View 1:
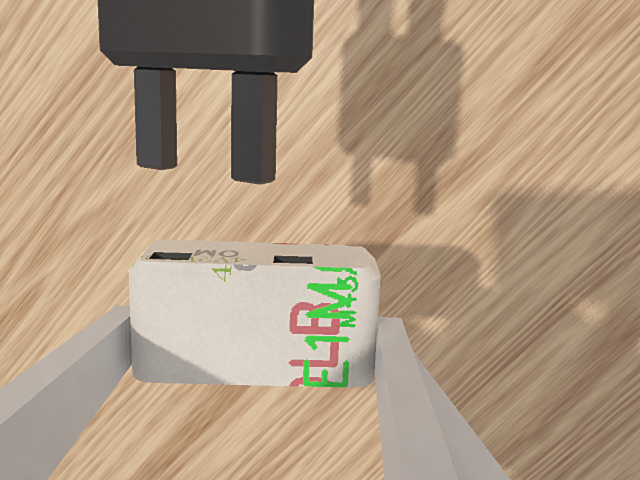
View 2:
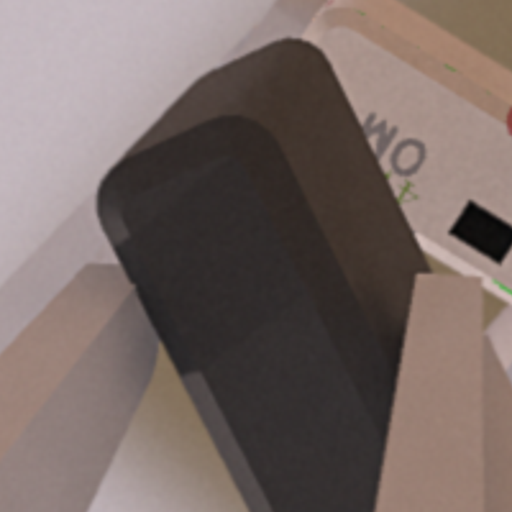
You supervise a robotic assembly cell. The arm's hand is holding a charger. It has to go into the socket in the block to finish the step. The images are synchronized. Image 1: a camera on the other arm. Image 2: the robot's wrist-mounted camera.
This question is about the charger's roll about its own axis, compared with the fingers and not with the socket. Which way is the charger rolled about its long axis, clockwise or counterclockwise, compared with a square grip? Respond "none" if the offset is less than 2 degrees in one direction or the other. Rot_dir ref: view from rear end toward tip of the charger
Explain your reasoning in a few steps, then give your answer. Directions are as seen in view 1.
Across its tip, its midline runs from (144, 166) to (268, 184)
Square in the fingers, that would run from (174, 163) to (237, 187)
So it's rolled about 27° counterclockwise
Answer: counterclockwise
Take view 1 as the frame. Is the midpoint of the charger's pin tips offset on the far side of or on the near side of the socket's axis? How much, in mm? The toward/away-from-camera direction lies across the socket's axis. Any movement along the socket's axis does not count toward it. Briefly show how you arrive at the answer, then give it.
View 1: tip at (202, 174), socket at (232, 257)
View 2: tip at (351, 186), socket at (402, 181)
Let g be the gap along the axis, d the offset away from view 1's camera, and s the offset to the right in view 1
s ≈ -5.1 mm
In view 1 it looks 14.6 mm out along the axis: 0.96 g + 0.27 d + 0.01 s = 14.6
In view 2 it looks 1.9 mm out along the axis: 0.25 g - 0.95 d + 0.17 s = 1.9
Solving: g = 15.0 mm, d = 1.0 mm
Answer: far side, 1.0 mm
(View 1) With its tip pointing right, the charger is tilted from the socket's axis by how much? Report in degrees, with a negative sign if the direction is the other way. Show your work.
Tip at (202, 174)
20 mm back along its center line: (202, 56)
If it were straight, that would be at (202, 56)
The difference has a component of 0.0 px left
At about 6.03 px/mm, that's 0.0 / 6.03 = 0.0 mm
Its rear end leans asin(0.0 / 20) = 0° that way
Answer: 0
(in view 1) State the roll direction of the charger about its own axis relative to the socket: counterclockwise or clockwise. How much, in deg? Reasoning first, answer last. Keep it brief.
Across its tip, its midline runs from (144, 166) to (268, 184)
Matched to the socket, that would run from (121, 171) to (283, 177)
So it's rolled about 33° clockwise
Answer: clockwise, 33 degrees
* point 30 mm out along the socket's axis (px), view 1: (233, 87)
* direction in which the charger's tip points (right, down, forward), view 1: [-0.04, 0.97, 0.25]
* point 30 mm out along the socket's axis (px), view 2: (381, 257)
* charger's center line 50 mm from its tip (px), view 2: (290, 349)
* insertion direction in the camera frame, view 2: [0.07, -0.20, 0.98]
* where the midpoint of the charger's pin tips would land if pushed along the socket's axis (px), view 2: (364, 154)
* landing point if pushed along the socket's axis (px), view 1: (203, 256)
